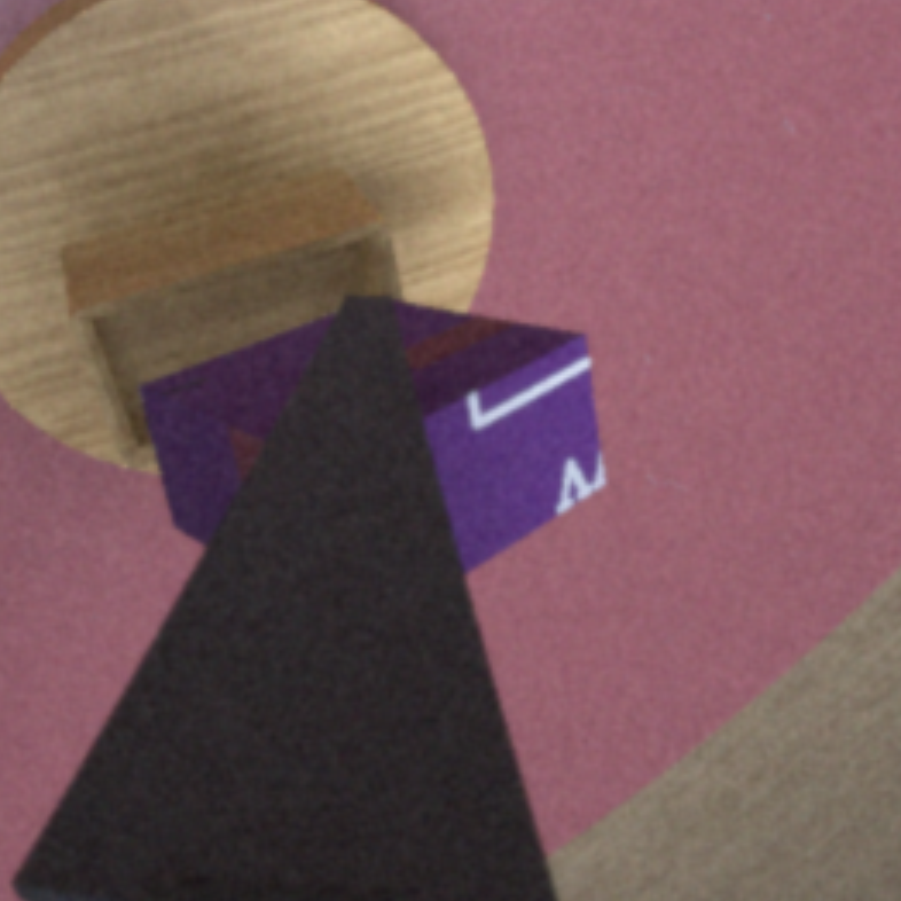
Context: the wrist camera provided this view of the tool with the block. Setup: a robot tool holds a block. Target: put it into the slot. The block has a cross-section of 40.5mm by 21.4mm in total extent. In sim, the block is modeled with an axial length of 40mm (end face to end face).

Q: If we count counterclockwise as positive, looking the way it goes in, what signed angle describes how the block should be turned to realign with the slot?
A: 8.8°

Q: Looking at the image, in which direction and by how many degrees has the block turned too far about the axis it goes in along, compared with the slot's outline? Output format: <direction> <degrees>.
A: clockwise 8.8

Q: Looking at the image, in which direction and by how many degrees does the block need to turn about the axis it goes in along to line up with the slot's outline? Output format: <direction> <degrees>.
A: counterclockwise 8.8

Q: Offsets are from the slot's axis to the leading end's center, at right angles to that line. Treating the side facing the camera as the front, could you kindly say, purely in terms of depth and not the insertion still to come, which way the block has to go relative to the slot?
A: Toward the back

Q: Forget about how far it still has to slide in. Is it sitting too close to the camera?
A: Yes

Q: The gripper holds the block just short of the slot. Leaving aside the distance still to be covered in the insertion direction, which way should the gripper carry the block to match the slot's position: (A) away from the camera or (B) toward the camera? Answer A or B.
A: A

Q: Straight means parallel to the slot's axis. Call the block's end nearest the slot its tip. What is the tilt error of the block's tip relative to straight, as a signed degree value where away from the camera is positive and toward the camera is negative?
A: +10.1°

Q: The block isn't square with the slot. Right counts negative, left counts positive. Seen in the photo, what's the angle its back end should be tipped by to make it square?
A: 25.8°

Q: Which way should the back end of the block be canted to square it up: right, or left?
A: It should be canted left.

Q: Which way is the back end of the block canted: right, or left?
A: It's canted right.
